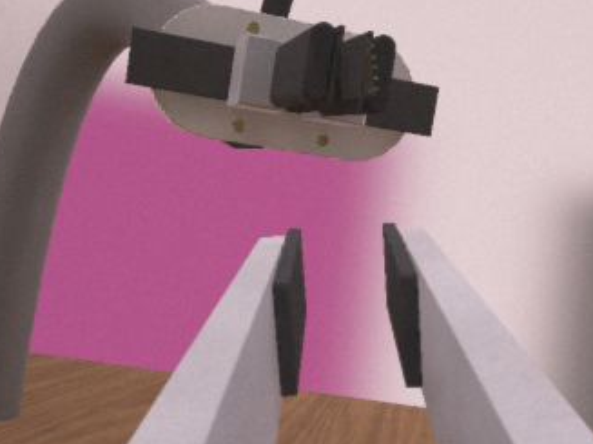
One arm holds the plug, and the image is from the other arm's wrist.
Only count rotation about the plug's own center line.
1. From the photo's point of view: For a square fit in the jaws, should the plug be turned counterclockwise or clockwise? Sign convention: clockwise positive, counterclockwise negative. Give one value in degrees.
15

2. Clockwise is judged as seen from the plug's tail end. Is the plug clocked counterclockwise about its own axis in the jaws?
No
